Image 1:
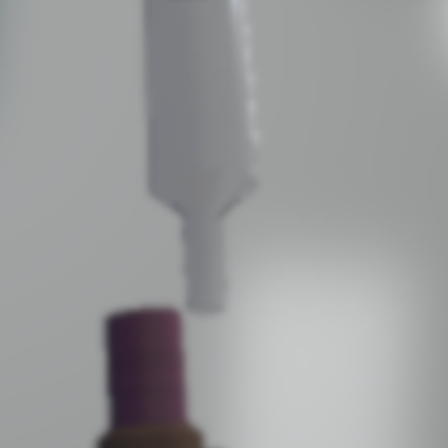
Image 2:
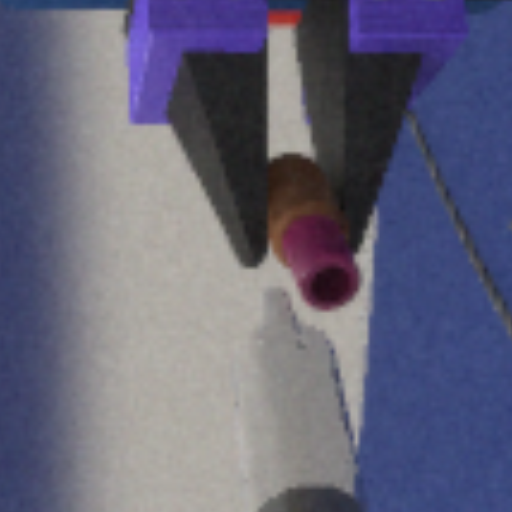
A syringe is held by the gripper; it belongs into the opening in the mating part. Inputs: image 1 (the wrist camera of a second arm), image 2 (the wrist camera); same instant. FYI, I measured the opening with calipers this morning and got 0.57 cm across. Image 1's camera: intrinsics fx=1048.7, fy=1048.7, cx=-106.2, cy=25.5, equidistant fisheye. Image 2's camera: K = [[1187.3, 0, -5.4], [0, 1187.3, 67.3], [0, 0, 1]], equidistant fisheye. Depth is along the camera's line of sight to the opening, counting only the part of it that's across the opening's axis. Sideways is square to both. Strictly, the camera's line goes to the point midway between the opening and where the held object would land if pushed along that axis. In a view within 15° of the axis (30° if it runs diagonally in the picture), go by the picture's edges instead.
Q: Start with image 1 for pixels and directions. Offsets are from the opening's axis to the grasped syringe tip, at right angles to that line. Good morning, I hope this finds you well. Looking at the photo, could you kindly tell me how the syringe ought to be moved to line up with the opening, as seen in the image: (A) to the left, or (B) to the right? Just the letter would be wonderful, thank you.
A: A
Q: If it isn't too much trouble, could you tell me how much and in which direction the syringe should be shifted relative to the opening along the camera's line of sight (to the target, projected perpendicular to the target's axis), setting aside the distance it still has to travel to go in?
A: 3.9 mm toward the camera
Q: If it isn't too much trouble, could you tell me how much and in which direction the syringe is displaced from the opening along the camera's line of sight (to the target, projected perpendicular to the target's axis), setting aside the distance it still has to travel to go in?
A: 3.9 mm away from the camera
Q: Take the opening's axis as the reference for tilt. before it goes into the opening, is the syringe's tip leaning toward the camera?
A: yes
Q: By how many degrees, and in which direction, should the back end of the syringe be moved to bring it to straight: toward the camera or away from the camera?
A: 3°, toward the camera
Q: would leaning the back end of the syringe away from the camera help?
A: no
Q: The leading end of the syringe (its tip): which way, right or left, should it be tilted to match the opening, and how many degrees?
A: Right, 4°
